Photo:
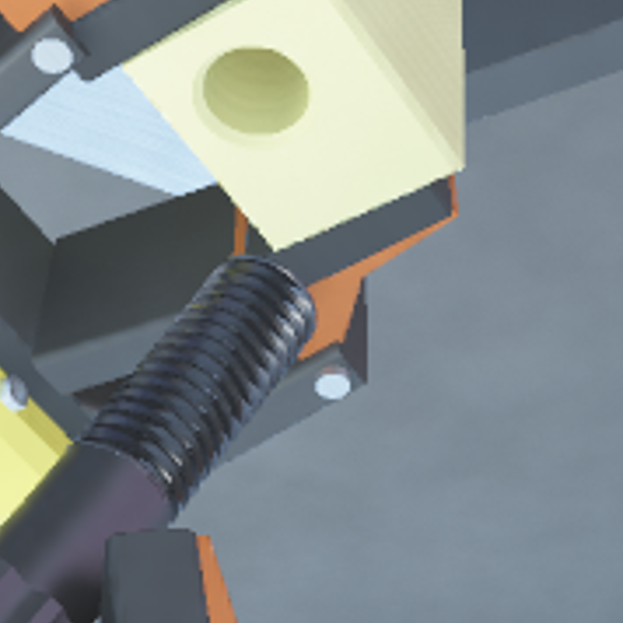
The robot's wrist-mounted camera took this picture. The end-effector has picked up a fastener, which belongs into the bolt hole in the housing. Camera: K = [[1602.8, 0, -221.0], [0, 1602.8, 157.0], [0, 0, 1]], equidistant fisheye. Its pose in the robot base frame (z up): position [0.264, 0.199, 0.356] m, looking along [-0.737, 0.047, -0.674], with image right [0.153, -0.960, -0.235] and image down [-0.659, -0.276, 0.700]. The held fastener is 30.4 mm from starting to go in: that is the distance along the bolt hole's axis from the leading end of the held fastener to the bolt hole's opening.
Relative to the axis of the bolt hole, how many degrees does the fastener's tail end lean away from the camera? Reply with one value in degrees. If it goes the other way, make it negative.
+2
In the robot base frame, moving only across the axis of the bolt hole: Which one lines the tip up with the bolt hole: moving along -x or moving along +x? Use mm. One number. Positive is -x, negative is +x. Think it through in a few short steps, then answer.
Move right ≈ -4.6 mm, along [0.27, -0.96, 0.08]
Move farther from the camera ≈ -1.6 mm, along [-0.96, -0.26, 0.09]
x: -4.6 × 0.27 + -1.6 × -0.96 = 0.3 mm
=> -0.3
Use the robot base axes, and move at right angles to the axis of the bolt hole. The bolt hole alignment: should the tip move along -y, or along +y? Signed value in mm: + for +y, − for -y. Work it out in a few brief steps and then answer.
Move right ≈ -4.6 mm, along [0.27, -0.96, 0.08]
Move farther from the camera ≈ -1.6 mm, along [-0.96, -0.26, 0.09]
y: -4.6 × -0.96 + -1.6 × -0.26 = 4.8 mm
=> +4.8
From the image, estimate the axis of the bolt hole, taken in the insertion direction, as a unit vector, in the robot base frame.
[-0.07, -0.10, -0.99]
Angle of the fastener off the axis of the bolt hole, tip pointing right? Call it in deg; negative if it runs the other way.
+22
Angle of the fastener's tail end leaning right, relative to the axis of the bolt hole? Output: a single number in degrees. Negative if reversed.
-22
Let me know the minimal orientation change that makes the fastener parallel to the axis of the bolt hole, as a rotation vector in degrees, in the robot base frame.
[20, 7, -2]
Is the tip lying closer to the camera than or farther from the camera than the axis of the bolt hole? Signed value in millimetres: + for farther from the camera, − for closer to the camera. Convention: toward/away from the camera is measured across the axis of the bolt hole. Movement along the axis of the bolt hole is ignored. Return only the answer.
+1.6
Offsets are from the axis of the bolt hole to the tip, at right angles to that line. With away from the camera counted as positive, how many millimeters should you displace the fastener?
-1.6 mm
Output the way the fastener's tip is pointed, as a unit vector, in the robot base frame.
[0.06, -0.44, -0.89]
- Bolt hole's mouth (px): (255, 97)
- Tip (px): (267, 298)
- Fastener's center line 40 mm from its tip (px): (44, 577)
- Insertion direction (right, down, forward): [0.32, -0.62, 0.71]
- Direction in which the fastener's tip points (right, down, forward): [0.65, -0.55, 0.53]
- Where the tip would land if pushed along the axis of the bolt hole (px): (292, 114)
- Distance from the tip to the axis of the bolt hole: 4.8 mm
